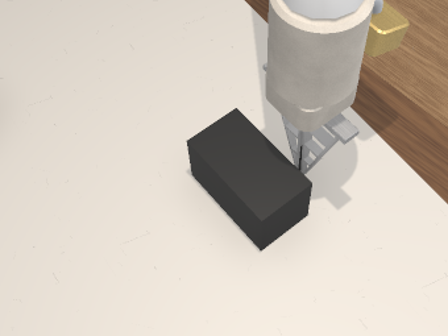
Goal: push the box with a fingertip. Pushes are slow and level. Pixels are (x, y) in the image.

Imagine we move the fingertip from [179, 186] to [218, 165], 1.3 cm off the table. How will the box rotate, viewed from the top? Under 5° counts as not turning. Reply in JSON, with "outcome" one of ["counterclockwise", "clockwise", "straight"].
{"outcome": "clockwise"}
